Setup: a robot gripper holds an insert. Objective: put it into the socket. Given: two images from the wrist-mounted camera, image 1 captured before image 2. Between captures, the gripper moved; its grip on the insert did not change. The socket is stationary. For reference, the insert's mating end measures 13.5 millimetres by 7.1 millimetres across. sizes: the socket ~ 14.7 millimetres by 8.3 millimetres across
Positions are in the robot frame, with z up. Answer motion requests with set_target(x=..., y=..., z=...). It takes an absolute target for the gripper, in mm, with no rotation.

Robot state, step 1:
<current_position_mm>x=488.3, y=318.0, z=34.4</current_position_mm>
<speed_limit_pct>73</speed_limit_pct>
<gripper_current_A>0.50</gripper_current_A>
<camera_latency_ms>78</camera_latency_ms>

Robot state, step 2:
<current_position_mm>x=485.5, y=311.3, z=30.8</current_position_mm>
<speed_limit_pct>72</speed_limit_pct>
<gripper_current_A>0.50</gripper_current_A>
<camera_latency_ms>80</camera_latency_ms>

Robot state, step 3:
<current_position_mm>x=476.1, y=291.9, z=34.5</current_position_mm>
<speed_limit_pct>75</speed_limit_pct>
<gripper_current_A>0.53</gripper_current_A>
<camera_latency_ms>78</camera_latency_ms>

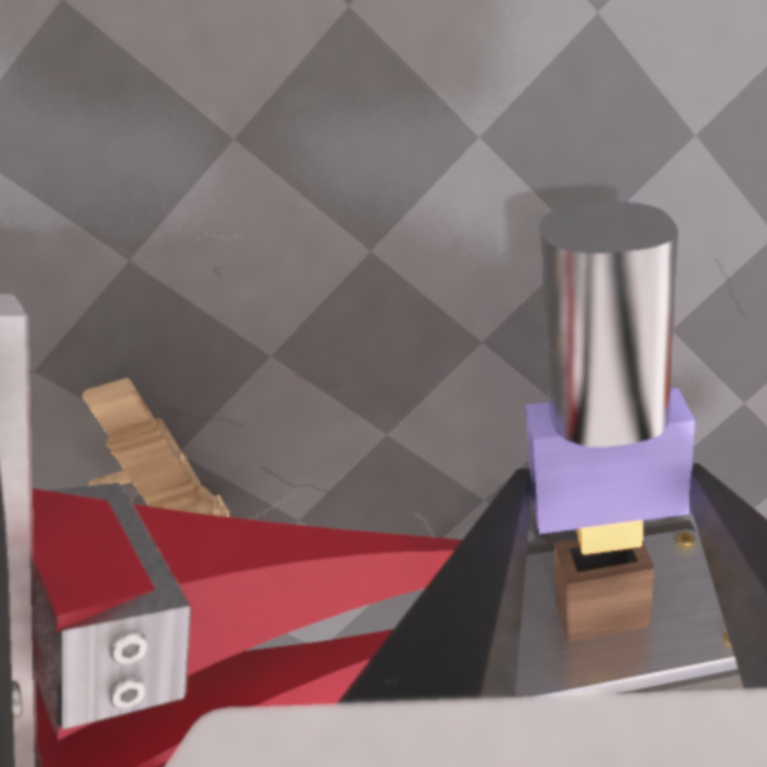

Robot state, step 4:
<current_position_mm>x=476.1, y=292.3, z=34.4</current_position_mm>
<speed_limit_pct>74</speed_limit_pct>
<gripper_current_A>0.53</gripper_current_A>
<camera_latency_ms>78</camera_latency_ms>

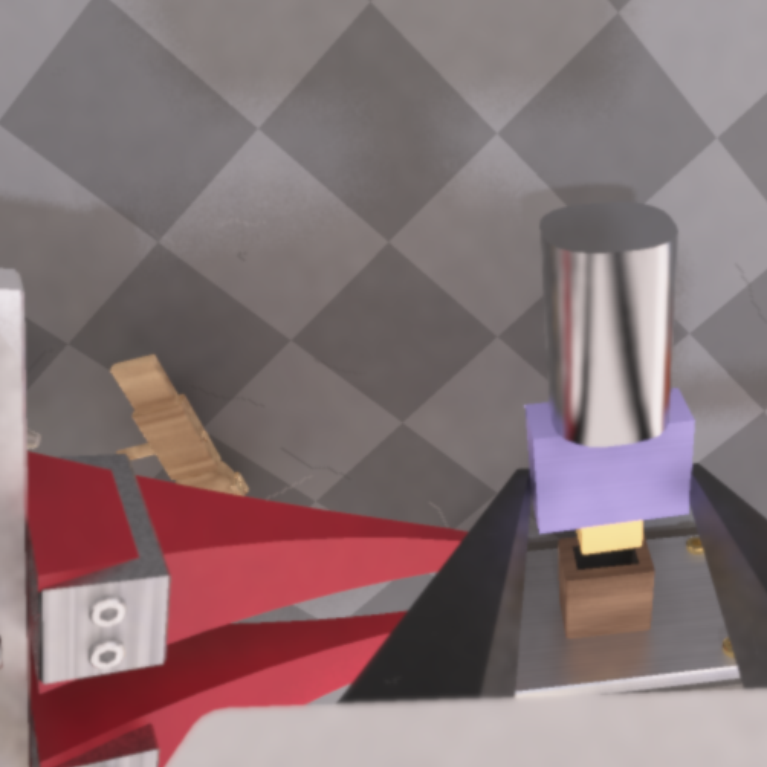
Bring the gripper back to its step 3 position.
set_target(x=476.1, y=291.9, z=34.5)
